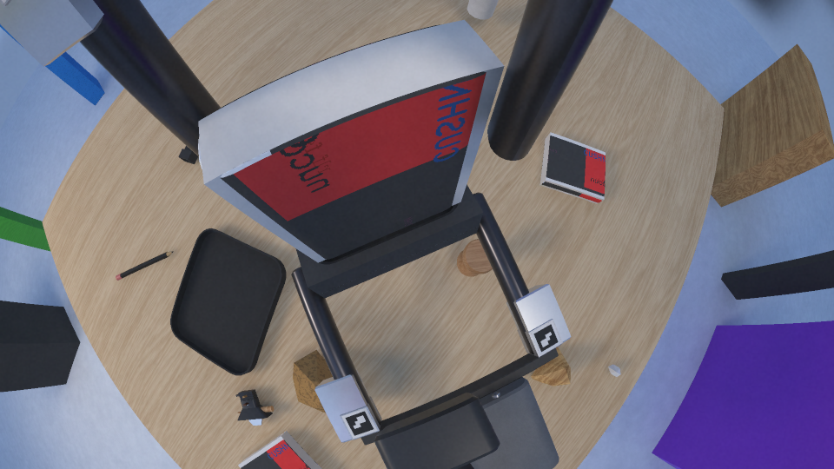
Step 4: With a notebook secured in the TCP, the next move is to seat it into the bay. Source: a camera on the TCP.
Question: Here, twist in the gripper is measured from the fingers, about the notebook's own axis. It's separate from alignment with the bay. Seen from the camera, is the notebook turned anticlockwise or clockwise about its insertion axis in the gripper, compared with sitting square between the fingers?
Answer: Anticlockwise
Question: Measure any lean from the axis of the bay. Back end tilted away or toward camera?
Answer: toward
